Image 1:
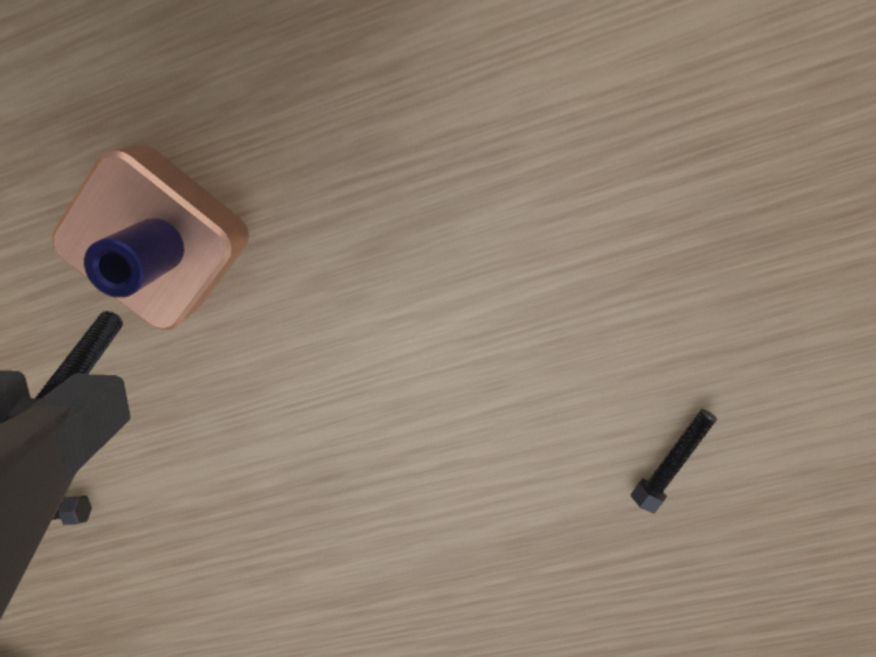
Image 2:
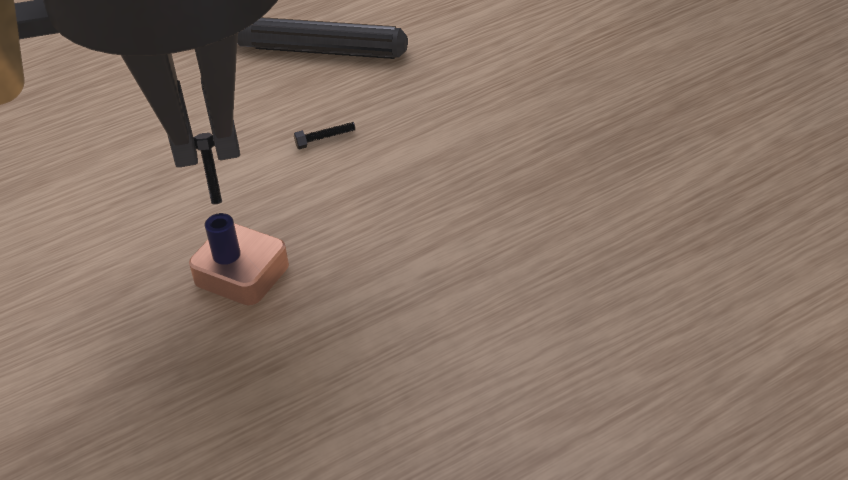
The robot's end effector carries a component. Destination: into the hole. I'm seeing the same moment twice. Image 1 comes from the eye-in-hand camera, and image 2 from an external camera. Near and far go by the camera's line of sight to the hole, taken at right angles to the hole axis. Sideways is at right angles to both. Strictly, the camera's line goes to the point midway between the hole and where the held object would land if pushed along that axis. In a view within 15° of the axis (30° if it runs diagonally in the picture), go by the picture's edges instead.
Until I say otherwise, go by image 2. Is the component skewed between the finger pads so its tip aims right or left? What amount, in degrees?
0.5 degrees left
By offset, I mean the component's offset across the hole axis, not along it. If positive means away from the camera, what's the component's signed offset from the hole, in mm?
+7.8 mm
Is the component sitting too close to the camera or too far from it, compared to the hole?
Too far
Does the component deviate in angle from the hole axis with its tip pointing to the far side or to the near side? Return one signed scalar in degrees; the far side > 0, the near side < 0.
-17.5
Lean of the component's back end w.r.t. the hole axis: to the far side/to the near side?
far side
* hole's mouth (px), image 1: (112, 269)
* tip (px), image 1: (111, 319)
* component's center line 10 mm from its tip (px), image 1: (80, 361)
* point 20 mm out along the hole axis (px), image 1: (32, 313)
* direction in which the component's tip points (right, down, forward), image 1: [0.08, -0.63, 0.77]
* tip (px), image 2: (216, 202)
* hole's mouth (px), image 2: (218, 222)
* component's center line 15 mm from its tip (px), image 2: (208, 162)
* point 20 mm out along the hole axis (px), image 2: (208, 177)
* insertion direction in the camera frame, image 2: [0.05, 0.72, 0.69]
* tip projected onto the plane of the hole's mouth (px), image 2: (217, 207)
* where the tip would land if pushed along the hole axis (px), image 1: (118, 315)
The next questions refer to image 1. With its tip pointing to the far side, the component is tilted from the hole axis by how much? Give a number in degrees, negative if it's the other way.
-9.6
